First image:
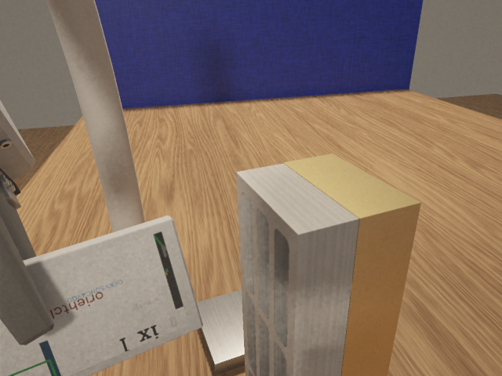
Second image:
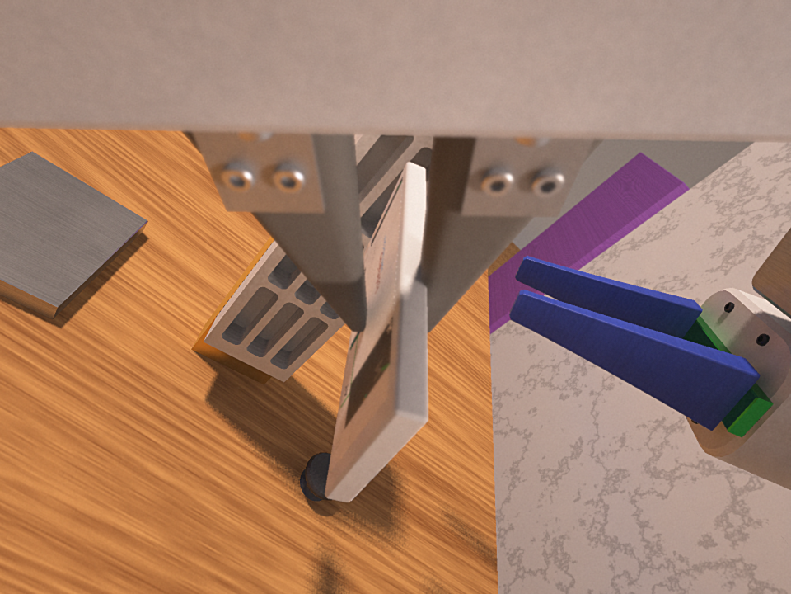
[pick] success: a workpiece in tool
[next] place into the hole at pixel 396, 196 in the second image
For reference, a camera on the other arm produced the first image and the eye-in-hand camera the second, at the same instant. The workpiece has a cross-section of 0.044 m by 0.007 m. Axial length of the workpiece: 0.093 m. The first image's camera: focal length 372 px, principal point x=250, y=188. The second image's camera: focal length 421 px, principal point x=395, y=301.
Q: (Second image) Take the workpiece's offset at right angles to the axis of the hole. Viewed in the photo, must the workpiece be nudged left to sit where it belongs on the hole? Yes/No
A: No

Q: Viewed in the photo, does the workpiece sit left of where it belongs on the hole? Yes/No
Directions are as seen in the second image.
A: Yes

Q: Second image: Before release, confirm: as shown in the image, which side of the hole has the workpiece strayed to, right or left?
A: Left

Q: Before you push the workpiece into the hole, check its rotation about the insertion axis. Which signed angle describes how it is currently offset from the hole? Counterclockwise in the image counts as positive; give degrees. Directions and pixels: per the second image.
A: +17°

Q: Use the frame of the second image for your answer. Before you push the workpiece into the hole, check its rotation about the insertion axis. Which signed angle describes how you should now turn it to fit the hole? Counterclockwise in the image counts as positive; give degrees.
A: -17°

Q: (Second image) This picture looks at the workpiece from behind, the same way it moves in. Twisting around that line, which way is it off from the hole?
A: Counterclockwise.

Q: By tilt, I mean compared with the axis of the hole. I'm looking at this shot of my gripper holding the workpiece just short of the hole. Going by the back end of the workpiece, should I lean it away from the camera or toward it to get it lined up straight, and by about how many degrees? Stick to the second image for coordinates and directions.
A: Toward the camera, 6°

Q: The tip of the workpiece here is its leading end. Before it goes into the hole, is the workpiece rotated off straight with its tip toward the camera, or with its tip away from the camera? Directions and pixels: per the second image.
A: It's rotated with its tip toward the camera.

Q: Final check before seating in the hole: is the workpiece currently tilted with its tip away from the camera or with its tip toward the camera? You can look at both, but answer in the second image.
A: It is tilted with its tip 6° toward the camera.

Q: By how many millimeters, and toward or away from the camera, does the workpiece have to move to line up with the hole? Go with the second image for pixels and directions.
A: 5.6 mm away from the camera.

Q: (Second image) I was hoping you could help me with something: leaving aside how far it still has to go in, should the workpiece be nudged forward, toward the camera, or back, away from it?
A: back

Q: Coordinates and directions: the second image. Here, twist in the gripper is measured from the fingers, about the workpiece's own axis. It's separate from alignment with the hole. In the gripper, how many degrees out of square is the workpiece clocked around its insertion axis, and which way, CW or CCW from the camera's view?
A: 22° CW

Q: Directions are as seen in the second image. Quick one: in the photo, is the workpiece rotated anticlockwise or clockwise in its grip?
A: It's rotated clockwise in its grip.
